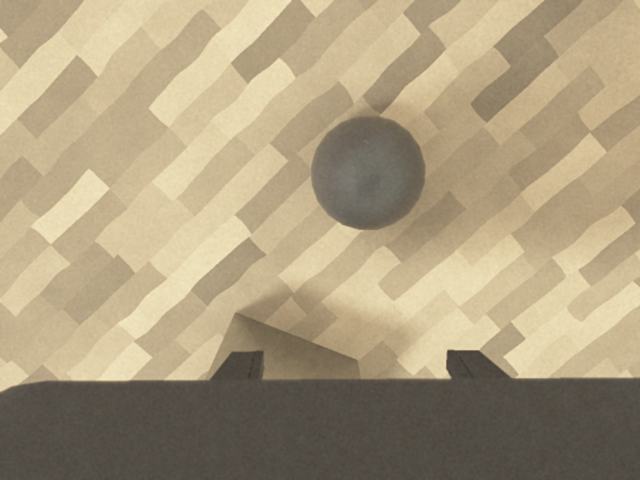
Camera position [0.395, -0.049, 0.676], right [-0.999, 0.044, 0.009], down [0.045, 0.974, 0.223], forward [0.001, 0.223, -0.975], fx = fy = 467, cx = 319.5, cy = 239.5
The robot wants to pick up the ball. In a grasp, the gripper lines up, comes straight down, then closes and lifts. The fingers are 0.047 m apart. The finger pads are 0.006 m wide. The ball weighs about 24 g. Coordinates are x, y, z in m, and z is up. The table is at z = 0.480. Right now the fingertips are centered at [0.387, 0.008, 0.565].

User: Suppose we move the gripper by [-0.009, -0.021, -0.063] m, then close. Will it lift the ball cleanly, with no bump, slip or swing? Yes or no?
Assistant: No
